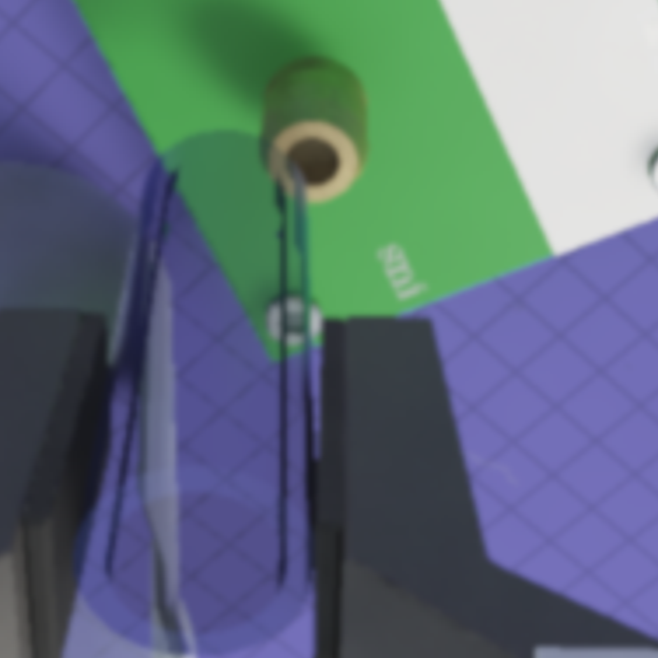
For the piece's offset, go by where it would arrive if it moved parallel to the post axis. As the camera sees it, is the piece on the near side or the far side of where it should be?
the far side
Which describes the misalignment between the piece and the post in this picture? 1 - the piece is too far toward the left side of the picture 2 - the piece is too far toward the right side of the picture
1
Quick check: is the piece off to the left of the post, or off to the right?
It's off to the left.
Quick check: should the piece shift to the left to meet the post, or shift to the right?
It should shift to the right.
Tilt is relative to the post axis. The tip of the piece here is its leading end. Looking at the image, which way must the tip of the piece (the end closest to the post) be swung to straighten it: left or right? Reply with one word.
right
